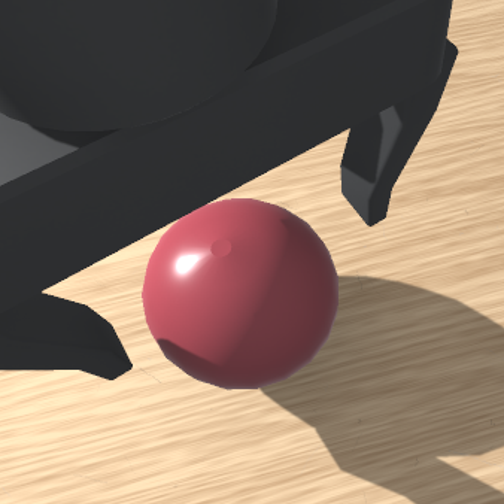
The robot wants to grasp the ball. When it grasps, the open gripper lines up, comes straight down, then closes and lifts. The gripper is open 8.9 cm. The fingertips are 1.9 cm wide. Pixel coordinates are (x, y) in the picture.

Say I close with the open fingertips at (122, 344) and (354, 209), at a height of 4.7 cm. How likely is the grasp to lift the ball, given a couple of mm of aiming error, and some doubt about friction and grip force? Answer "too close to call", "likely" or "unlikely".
too close to call
